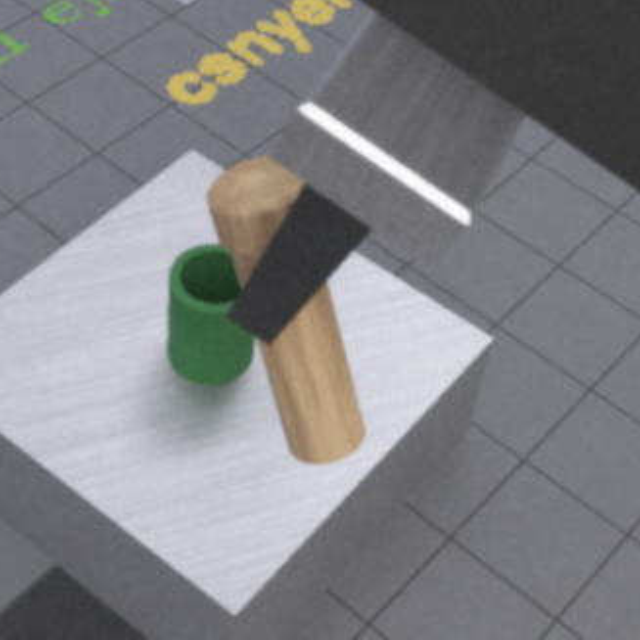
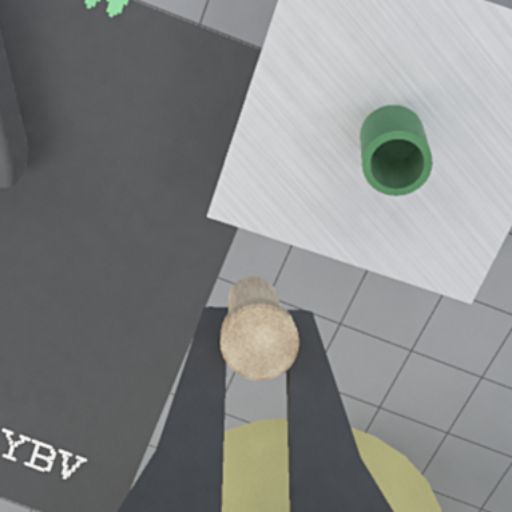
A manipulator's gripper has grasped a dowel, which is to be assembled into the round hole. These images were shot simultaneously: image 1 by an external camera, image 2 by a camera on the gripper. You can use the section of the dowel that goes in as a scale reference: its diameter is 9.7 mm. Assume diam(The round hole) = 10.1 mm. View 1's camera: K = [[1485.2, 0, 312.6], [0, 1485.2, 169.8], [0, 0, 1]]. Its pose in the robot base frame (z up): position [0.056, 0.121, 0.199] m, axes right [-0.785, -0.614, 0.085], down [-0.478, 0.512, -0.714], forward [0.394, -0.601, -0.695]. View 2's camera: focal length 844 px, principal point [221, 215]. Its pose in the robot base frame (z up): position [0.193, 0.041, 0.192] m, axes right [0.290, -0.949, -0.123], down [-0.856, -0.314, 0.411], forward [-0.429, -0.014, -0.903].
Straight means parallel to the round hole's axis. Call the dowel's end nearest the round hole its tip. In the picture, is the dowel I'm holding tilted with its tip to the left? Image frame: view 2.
Yes

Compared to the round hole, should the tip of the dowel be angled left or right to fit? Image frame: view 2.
Right.

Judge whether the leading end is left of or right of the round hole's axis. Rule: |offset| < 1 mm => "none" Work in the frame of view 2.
left

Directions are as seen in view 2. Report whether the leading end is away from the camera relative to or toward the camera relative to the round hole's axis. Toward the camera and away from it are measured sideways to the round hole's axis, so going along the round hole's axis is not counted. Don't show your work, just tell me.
away

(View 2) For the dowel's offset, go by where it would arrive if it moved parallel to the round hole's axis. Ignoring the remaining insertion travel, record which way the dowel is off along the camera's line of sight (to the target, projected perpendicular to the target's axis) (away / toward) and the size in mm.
Away, 25.3 mm

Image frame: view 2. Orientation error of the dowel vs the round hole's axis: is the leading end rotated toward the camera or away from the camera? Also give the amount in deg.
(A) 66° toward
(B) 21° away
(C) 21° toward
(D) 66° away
B

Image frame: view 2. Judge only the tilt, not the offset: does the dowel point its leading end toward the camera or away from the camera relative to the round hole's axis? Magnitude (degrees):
21° away
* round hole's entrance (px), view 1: [214, 277]
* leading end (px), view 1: [326, 437]
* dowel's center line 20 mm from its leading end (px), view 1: [291, 307]
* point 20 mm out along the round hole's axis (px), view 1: [220, 176]
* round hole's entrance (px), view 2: [397, 164]
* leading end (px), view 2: [252, 301]
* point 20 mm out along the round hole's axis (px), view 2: [404, 207]
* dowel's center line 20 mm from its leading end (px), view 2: [256, 320]
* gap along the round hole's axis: 0.96 cm
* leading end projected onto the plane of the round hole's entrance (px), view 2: [257, 277]
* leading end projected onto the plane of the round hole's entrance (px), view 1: [319, 482]
